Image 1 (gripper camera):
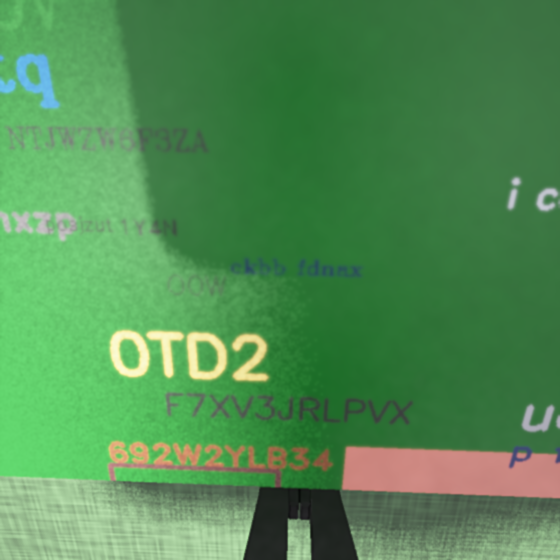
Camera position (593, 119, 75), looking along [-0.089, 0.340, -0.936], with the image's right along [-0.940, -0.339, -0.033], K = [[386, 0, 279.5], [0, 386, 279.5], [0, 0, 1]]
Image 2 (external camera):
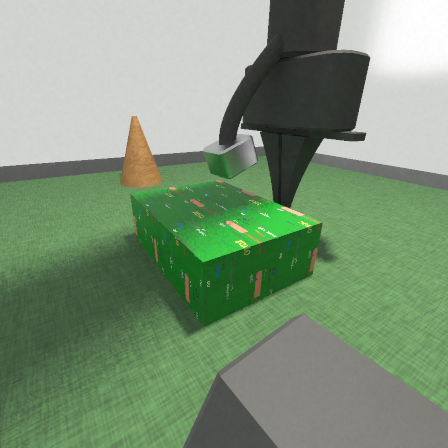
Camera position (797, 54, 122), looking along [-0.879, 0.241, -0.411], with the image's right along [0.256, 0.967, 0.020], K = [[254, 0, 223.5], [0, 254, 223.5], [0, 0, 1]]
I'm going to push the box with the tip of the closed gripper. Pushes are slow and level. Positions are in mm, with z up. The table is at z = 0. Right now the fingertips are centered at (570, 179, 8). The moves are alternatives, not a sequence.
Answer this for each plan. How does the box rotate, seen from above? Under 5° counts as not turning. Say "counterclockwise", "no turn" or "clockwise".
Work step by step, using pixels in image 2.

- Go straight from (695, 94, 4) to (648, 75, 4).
Center of mass: (214, 230)
Path: (242, 332) to (196, 286)
Looking along the push, its line passes 42 mm left of the center of mass.
Pushing on the left turns it clockwise.
Answer: clockwise

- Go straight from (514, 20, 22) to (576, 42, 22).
Center of mass: (214, 230)
Path: (127, 206) to (147, 227)
Looking along the push, its line passes 48 mm right of the center of mass.
Pushing on the right turns it counterclockwise.
Answer: counterclockwise

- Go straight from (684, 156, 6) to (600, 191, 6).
Center of mass: (214, 230)
Path: (323, 299) to (303, 238)
Looking along the push, its line passes 85 mm right of the center of mass.
Pushing on the right turns it counterclockwise.
Answer: counterclockwise

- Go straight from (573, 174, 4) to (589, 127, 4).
Center of mass: (214, 230)
Path: (275, 230) to (239, 242)
The line of the push goes through the center of mass.
That leaves almost no lever to turn it.
Answer: no turn

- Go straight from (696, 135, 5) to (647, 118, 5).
Center of mass: (214, 230)
Path: (304, 320) to (251, 277)
Looking along the push, its line passes 1 mm right of the center of mass.
That leaves almost no lever to turn it.
Answer: no turn

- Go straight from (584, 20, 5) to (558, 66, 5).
Center of mass: (214, 230)
Path: (123, 251) to (173, 233)
Looking along the push, its line passes 53 mm left of the center of mass.
Pushing on the left turns it clockwise.
Answer: clockwise

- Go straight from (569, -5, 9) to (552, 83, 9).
Center of mass: (214, 230)
Path: (95, 242) to (188, 226)
Looking along the push, its line passes 49 mm left of the center of mass.
Pushing on the left turns it clockwise.
Answer: clockwise

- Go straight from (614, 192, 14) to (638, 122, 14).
Center of mass: (214, 230)
Path: (313, 237) to (252, 260)
Looking along the push, its line passes 44 mm left of the center of mass.
Pushing on the left turns it clockwise.
Answer: clockwise
